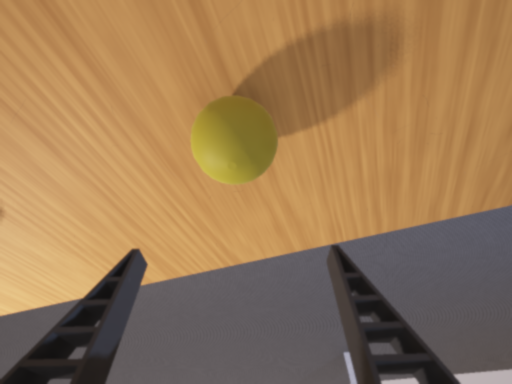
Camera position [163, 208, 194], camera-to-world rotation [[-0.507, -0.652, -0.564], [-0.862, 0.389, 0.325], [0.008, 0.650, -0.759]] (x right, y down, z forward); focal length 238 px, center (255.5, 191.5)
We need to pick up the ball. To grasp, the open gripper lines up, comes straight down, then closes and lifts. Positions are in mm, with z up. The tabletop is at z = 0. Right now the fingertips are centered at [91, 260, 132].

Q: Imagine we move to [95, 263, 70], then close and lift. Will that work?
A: No.

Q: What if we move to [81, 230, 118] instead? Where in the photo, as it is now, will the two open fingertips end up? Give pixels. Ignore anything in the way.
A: [217, 222] and [391, 218]

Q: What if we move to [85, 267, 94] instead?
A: [166, 210] and [305, 207]

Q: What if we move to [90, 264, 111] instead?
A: [153, 225] and [311, 222]

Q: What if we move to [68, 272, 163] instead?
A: [138, 358] and [335, 355]
